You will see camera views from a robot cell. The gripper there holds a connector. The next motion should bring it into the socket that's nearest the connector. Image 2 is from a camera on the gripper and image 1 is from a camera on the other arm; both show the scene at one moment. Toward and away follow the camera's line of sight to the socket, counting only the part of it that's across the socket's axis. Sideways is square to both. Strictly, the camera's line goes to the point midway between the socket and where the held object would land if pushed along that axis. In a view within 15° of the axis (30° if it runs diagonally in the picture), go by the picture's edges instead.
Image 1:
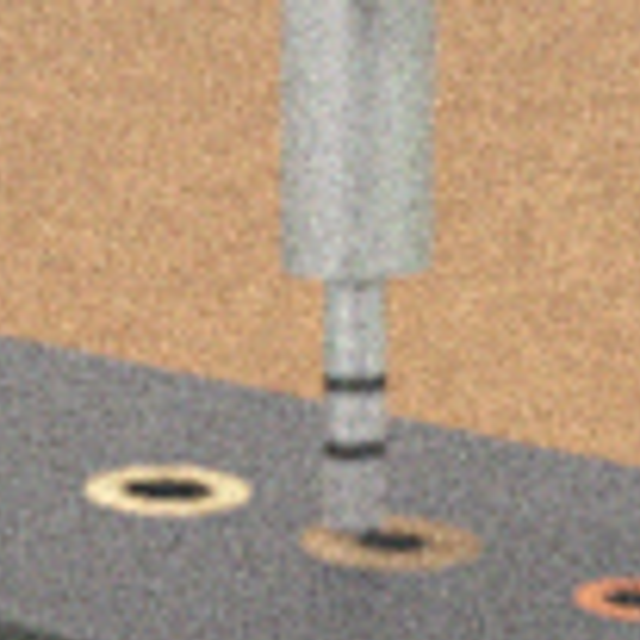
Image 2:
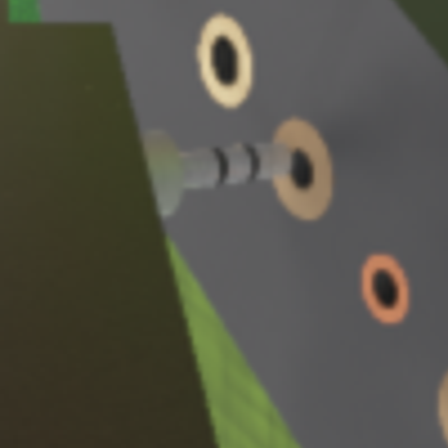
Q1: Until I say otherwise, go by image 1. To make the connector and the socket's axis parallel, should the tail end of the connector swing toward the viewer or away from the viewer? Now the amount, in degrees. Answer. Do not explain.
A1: 4° toward
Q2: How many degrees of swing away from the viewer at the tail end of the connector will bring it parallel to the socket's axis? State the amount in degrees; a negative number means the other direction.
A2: -4
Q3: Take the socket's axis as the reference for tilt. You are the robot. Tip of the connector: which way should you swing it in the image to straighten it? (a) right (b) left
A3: b
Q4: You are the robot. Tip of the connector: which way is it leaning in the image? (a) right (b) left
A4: a
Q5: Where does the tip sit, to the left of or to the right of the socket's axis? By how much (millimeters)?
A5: 2 mm left
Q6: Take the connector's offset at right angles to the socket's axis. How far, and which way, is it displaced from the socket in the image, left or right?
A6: 2 mm left
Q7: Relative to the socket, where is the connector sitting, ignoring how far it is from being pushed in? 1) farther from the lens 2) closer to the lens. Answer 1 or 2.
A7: 1
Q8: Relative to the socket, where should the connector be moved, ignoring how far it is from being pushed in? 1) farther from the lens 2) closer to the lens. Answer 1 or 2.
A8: 2
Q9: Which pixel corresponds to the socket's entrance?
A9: [392, 542]
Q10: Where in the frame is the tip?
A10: [353, 533]
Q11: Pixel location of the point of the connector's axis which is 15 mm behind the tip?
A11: [356, 247]
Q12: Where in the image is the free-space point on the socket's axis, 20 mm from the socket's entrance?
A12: [416, 159]
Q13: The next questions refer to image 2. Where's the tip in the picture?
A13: [286, 158]
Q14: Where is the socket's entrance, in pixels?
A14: [301, 169]
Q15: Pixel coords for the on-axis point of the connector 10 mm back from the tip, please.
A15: [198, 168]
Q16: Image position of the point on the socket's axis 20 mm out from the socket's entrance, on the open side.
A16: [123, 207]
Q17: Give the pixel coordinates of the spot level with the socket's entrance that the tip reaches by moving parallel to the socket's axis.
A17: [288, 158]
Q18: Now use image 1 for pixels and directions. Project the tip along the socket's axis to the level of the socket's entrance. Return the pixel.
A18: [353, 537]
